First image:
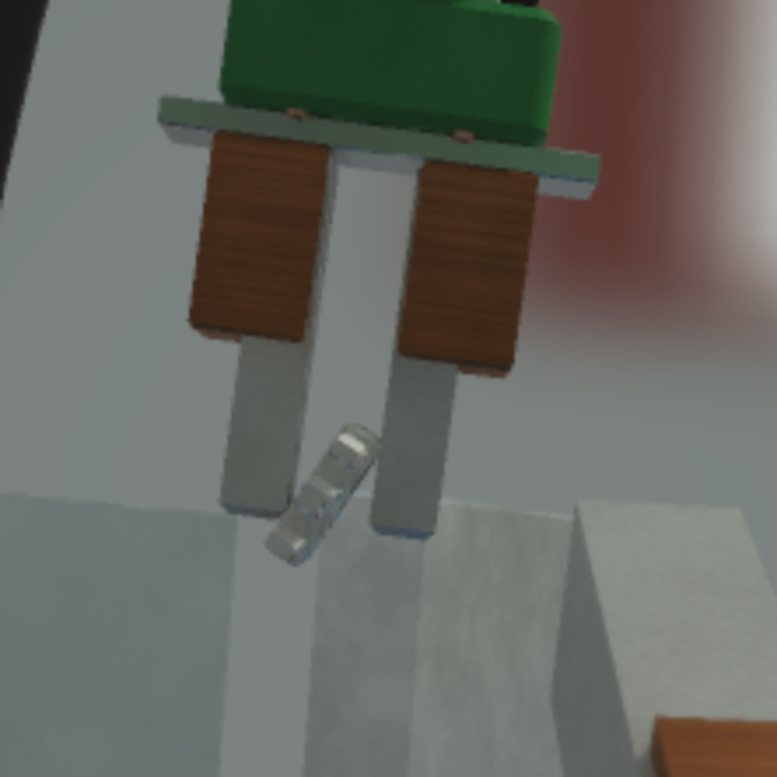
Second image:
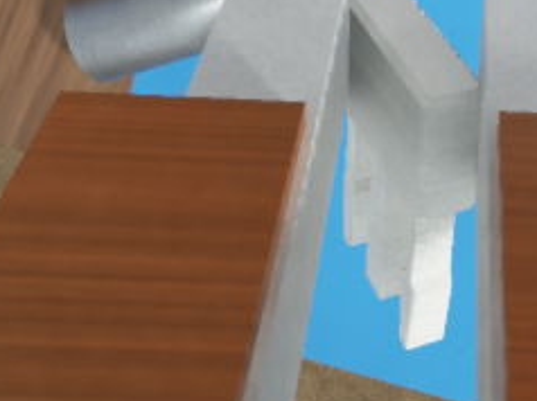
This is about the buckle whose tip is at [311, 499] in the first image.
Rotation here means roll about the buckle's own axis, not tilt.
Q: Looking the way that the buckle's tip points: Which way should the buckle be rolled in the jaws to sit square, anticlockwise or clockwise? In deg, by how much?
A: clockwise, 26 deg
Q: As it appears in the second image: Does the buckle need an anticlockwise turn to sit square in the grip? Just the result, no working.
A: no
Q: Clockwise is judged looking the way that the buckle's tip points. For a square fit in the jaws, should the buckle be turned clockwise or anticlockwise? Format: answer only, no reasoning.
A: clockwise
